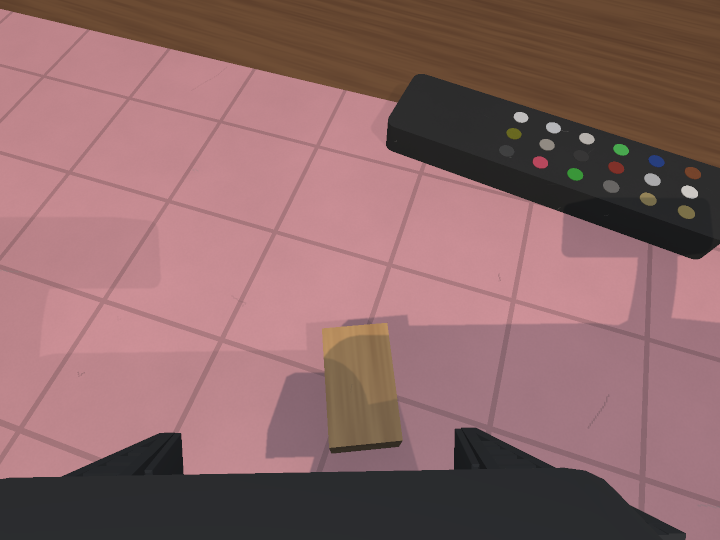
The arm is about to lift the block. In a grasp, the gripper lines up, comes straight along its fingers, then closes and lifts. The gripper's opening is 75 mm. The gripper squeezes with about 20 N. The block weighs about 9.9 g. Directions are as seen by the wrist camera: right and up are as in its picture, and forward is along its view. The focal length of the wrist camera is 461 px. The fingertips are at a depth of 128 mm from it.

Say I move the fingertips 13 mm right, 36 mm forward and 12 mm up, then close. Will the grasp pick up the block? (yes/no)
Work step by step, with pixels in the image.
Open fingertips: [257, 385] and [468, 381]
Their height above the table: 15 mm
Way in: clear.
The fingers overlap it by 7 mm from their tips.
Width at the pads: 25 mm
Once gripped, the pads press on it about 5° from head-on.
Weight: about 9.9 g
Center of mass: [359, 386]
The pads can hold that.
Answer: yes
